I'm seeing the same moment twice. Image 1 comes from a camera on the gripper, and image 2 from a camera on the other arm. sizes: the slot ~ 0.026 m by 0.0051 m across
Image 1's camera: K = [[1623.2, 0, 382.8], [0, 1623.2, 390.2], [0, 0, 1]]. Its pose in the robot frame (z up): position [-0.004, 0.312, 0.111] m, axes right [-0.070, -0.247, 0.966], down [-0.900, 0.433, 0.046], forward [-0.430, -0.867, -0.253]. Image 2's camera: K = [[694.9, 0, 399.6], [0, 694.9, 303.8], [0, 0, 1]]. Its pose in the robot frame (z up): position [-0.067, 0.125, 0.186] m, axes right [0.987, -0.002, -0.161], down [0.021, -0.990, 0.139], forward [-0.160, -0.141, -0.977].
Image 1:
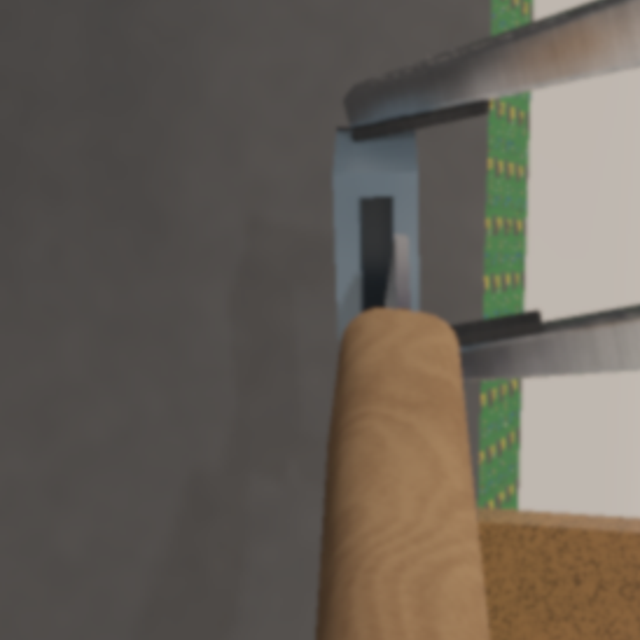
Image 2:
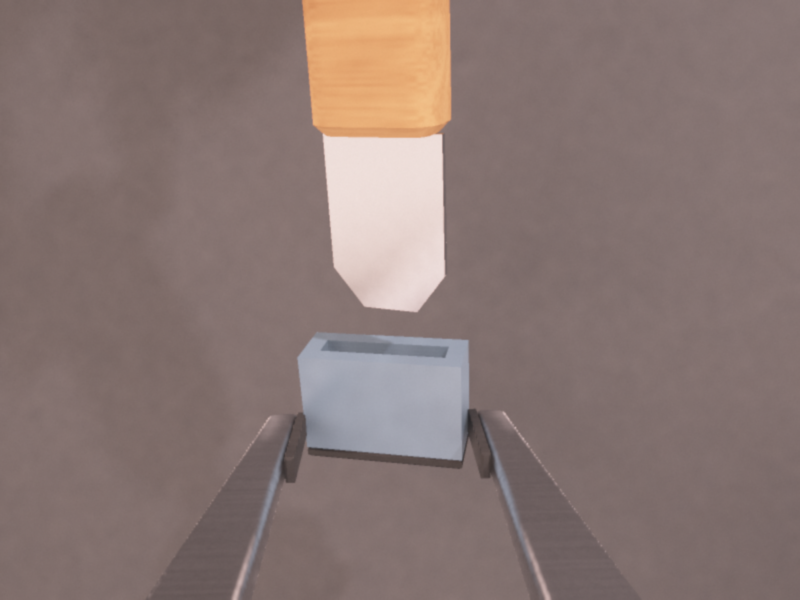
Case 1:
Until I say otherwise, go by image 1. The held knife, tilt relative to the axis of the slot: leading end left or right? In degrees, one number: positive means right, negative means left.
0

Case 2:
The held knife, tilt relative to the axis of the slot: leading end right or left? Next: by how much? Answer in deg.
0°

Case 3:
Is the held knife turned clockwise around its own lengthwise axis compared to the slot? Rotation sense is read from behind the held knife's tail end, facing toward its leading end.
Yes

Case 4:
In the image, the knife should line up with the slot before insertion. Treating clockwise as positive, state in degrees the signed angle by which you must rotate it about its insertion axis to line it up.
-8°

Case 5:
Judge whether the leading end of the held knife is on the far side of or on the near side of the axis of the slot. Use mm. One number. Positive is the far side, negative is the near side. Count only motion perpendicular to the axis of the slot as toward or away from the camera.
-2.4
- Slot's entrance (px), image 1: [377, 280]
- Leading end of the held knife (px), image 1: [390, 289]
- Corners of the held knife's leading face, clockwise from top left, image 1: [392, 253], [398, 254], [388, 325], [382, 324]
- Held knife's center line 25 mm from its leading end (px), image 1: [391, 362]
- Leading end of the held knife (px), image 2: [391, 308]
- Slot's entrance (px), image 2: [384, 348]
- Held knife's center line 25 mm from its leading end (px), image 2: [384, 182]
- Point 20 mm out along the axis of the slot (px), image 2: [379, 256]
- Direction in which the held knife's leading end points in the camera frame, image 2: [0.04, 0.92, 0.38]
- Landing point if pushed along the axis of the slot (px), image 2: [393, 353]
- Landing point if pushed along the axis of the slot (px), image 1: [390, 264]

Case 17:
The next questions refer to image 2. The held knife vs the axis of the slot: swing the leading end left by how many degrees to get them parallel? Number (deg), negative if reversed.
0
